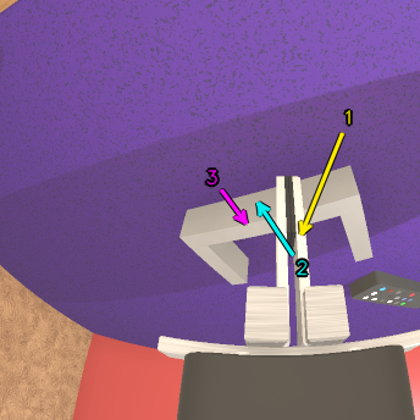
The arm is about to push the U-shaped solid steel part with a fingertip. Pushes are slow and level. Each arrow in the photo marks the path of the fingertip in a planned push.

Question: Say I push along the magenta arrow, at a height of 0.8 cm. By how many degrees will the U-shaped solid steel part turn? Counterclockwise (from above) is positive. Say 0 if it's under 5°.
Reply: 15
